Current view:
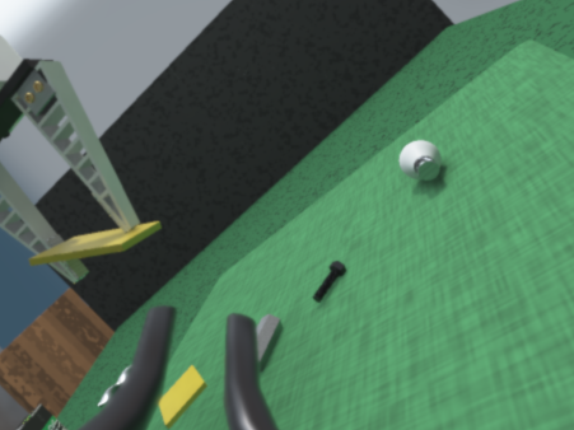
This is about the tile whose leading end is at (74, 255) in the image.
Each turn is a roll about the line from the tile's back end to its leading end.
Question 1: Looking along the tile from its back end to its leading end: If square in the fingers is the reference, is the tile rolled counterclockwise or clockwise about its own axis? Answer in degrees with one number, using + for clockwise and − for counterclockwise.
-29
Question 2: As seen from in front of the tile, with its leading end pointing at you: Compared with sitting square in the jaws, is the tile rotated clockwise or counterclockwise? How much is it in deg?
Clockwise, 29°
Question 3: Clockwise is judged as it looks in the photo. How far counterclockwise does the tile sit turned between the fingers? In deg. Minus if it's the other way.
-29
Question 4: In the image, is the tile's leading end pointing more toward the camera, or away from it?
Toward
